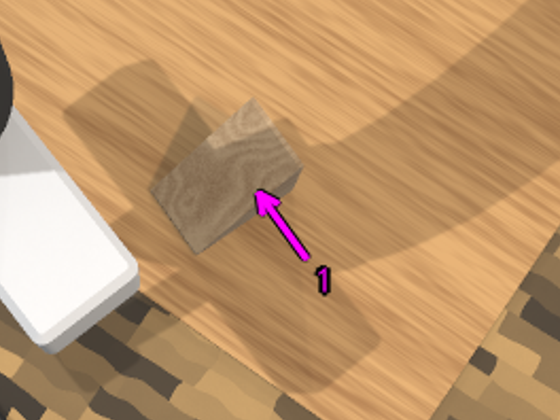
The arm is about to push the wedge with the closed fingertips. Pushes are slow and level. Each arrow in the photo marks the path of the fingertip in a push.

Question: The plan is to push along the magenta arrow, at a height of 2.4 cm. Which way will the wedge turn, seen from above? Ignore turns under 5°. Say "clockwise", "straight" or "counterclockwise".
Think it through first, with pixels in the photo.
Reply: The push goes from (305, 257) to (259, 194).
In the photo, it goes mostly up.
The center of mass is at (237, 173). Projected to the push's height, it's at (239, 166).
The push's line passes through the center of mass.
Pushing up, through the center of mass, slides it with almost no turn.
Answer: straight
